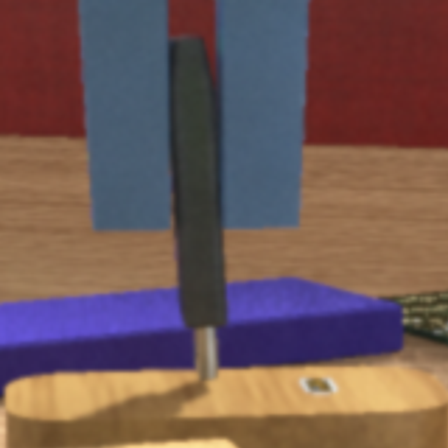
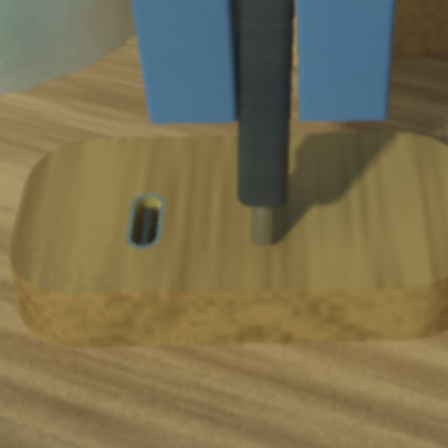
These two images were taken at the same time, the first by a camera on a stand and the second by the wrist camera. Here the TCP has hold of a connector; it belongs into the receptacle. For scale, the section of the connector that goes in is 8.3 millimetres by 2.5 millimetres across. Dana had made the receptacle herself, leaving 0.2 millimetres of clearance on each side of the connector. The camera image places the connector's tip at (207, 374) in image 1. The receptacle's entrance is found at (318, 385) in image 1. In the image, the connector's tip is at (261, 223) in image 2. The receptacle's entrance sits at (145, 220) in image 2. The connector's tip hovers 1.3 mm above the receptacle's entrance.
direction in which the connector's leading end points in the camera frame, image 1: [0.05, 0.98, 0.18]
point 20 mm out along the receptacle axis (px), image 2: (131, 81)
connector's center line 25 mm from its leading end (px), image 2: (266, 41)
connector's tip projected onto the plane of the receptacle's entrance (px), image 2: (262, 231)
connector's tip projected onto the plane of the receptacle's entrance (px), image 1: (207, 384)
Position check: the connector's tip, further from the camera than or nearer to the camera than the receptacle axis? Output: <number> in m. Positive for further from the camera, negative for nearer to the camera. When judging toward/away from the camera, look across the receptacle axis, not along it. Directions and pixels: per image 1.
0.001
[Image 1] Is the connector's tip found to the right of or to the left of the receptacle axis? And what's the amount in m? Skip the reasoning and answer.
left, 0.014 m
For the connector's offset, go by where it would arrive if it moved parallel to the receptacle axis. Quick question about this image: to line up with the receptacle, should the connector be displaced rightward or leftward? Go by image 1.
It should be displaced rightward.
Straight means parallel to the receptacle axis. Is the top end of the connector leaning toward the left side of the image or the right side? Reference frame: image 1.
Left side
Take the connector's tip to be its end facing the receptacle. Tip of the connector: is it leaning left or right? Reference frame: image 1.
Right.
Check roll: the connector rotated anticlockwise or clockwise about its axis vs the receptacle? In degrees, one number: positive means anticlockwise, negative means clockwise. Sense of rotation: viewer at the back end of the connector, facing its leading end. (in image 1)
-1
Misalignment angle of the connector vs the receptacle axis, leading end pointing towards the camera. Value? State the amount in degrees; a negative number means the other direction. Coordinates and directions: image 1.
-1
